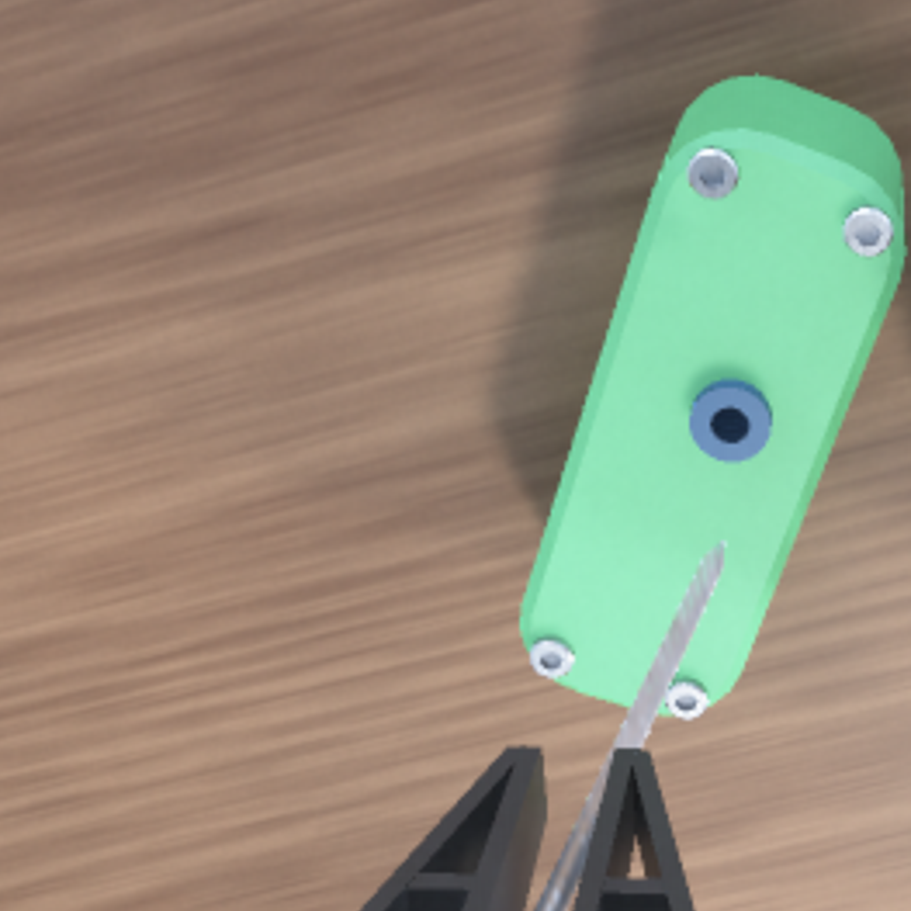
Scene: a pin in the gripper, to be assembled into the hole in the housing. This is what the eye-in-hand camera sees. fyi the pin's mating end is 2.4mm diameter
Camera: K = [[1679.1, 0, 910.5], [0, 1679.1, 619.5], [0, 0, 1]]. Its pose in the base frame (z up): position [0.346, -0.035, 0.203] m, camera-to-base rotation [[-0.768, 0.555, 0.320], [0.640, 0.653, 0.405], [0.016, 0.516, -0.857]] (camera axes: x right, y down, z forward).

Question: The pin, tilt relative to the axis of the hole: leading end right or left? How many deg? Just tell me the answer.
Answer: 10° right

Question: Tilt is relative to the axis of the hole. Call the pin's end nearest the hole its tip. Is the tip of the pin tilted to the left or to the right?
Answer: The tip is tilted to the right.

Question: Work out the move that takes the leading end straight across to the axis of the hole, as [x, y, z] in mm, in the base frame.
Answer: [-0.4, -2.1, 0.0]

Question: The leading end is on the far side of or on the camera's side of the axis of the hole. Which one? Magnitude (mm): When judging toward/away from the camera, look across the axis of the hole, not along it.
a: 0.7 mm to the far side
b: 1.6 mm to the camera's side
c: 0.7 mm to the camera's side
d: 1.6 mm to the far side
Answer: d

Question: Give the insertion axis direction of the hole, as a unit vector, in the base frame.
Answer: [0.00, 0.00, -1.00]

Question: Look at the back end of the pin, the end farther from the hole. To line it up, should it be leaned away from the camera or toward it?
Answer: Toward it

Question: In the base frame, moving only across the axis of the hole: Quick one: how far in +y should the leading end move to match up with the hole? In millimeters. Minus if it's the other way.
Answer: -2.1

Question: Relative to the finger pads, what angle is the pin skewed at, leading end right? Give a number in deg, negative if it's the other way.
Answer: 13

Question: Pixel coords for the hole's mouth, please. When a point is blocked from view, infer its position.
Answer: [730, 425]

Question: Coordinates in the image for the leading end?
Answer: [723, 540]

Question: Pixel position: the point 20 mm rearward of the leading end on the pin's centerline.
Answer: [660, 674]

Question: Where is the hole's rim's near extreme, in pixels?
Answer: [733, 407]

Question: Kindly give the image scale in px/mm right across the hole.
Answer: 8.8

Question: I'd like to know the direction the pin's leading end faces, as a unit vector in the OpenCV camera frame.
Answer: [0.21, -0.66, 0.72]

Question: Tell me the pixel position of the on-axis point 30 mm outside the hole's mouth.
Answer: [706, 552]

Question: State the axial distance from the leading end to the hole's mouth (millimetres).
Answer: 24.3

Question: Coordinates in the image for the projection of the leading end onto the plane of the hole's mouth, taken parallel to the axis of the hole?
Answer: [740, 440]
